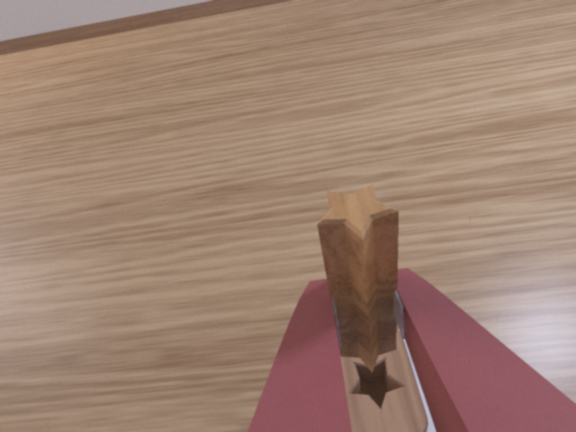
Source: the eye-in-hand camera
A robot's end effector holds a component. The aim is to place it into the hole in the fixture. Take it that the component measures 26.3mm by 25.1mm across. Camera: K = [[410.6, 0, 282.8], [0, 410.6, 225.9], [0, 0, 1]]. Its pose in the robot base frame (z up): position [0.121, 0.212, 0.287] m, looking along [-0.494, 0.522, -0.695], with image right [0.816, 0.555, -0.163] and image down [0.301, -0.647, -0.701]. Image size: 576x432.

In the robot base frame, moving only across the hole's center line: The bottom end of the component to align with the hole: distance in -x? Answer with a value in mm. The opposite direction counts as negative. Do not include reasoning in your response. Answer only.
-4.3

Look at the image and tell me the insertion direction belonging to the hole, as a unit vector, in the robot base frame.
[0.00, 0.00, -1.00]

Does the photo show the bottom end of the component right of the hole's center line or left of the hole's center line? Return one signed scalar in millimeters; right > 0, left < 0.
-3.4

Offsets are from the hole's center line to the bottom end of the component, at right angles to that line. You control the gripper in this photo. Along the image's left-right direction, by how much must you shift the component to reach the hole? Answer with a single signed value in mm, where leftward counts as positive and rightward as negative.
-3.4 mm

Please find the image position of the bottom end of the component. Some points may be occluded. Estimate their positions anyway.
(366,346)

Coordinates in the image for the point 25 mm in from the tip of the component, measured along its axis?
(364,318)

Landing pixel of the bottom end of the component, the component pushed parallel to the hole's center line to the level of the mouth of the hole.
(368,375)

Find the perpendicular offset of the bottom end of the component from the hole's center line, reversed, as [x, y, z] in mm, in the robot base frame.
[4.3, -1.1, 0.0]

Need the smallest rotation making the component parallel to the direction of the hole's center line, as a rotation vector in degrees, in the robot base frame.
[-1, 1, 0]

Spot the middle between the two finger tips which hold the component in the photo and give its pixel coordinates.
(359,287)

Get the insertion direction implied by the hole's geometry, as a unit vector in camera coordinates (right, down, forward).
[0.16, 0.70, 0.69]

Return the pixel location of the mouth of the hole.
(374,381)

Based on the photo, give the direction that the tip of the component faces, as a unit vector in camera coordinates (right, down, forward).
[0.18, 0.70, 0.69]

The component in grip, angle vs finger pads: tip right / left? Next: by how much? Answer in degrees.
1° right

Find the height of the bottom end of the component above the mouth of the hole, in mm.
32.1

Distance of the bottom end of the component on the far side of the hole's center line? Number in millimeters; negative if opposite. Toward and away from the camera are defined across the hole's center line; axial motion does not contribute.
3.0

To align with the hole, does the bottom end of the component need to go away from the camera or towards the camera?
towards
